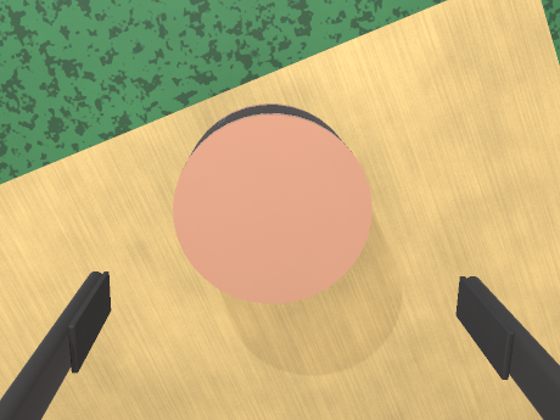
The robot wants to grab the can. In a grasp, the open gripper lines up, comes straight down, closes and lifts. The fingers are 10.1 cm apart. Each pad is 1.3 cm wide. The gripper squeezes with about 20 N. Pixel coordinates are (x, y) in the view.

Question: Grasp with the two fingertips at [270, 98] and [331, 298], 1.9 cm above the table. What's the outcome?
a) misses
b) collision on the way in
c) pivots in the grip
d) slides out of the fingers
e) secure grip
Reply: e
